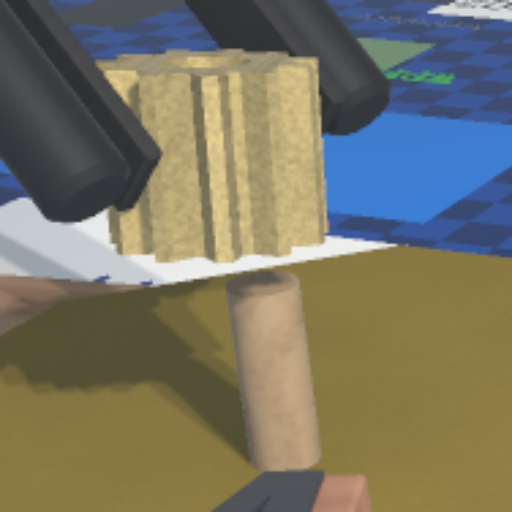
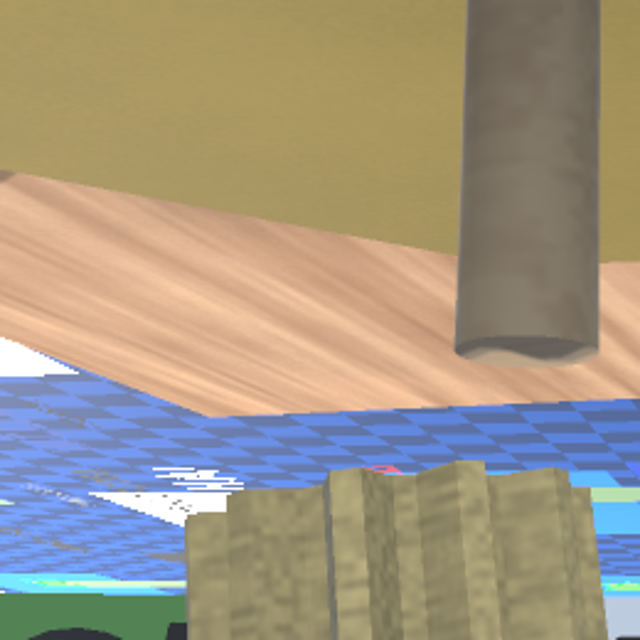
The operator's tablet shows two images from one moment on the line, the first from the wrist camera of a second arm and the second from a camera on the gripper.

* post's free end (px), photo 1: [262, 283]
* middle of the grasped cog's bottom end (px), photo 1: [221, 239]
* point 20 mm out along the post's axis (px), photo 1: [242, 143]
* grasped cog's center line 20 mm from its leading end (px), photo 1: [208, 85]
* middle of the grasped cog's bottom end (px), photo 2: [389, 508]
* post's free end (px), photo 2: [526, 352]
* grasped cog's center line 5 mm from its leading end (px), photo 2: [394, 586]
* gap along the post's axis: 10.0 mm
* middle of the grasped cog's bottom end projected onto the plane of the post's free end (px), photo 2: [396, 360]
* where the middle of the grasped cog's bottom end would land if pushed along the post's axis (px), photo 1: [232, 310]
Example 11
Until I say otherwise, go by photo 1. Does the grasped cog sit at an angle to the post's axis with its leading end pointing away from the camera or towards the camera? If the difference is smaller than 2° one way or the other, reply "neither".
towards
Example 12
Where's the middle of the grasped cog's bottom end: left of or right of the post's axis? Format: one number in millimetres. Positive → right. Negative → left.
-4.3
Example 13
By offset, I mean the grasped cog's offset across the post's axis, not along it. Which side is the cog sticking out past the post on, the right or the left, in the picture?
left
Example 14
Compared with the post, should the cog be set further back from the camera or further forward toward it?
Further back
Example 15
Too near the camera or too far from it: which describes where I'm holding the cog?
Too near the camera.
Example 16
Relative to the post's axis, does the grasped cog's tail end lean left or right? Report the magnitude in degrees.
right, 3°
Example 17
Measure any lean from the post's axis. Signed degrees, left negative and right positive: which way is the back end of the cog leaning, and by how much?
+3°
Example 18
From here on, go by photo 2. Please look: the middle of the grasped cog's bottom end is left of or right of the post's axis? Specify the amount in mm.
left, 8.9 mm
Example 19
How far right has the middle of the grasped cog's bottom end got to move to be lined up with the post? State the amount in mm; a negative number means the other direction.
8.9
